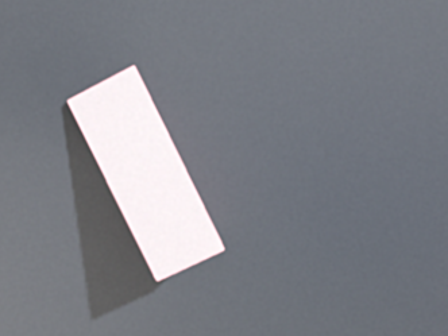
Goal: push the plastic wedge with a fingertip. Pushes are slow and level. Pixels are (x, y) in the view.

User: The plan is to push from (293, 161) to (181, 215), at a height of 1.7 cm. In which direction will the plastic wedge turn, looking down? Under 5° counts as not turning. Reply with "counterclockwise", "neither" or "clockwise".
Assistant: clockwise
